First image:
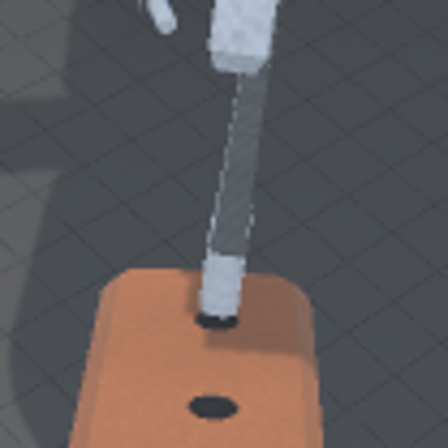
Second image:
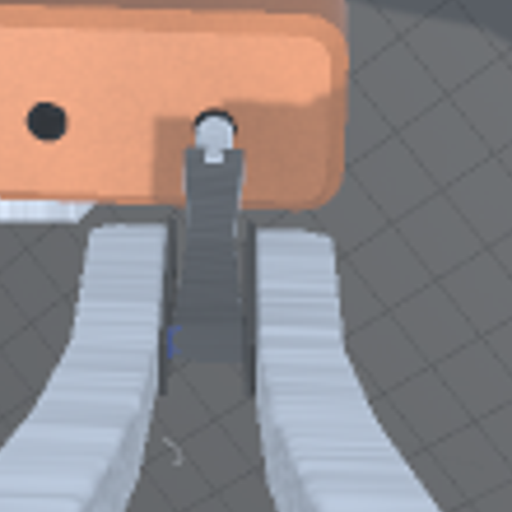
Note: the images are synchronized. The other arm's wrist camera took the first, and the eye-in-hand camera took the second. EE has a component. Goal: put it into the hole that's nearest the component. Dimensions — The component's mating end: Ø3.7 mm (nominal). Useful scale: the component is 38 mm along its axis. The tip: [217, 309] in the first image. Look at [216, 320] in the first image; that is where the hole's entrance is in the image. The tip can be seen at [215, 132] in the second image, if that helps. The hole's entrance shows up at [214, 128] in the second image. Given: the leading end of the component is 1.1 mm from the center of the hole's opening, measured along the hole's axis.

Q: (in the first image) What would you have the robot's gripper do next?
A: Swing the component's tail end 5 degrees to the left and 3 degrees nearer to the camera, pivoting on its tip. Then slide it straight in.
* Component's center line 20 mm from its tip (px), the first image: [248, 110]
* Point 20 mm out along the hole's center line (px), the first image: [229, 123]
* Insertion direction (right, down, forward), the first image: [-0.05, 0.89, 0.45]
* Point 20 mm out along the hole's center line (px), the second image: [200, 210]
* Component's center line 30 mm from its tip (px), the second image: [209, 292]
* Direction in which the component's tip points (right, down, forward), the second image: [0.02, -0.40, 0.92]
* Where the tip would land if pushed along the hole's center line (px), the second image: [215, 128]
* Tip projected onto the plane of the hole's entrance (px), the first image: [217, 319]
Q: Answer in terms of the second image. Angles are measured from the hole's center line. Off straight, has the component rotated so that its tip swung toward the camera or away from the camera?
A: Toward the camera
